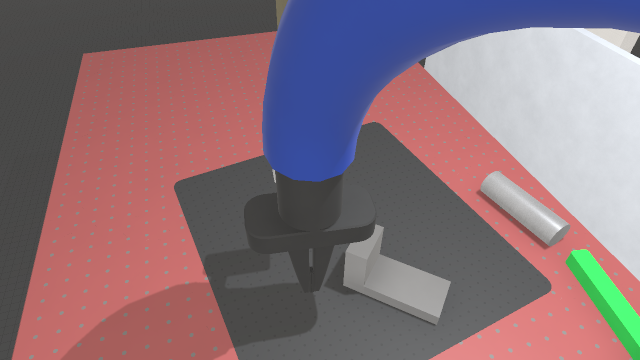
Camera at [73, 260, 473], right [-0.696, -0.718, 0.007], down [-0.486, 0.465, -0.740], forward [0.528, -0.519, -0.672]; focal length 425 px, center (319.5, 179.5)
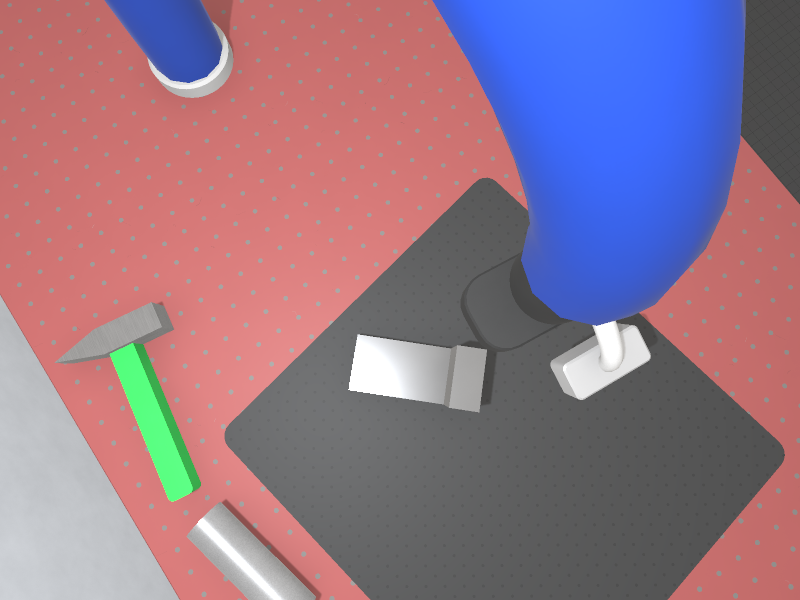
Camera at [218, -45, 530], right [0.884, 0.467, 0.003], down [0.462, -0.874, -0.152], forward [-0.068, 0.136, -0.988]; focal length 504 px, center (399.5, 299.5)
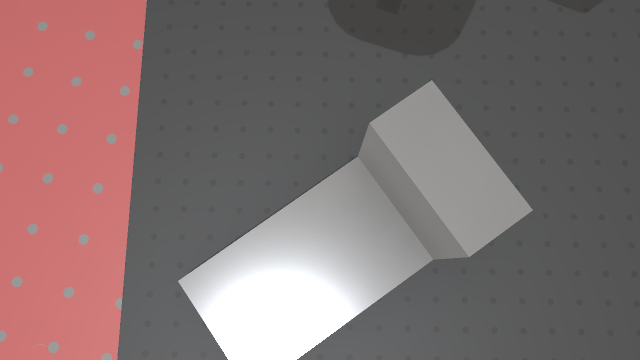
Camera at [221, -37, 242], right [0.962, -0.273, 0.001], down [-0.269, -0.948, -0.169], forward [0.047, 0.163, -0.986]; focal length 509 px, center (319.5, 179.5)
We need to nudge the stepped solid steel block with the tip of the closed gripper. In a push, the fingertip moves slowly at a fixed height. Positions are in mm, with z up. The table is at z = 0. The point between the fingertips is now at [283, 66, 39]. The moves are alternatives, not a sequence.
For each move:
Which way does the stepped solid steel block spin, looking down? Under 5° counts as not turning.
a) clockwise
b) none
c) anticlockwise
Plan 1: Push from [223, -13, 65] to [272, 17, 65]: a
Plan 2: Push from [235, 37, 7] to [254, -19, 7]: a
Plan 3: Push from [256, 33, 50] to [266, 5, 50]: a
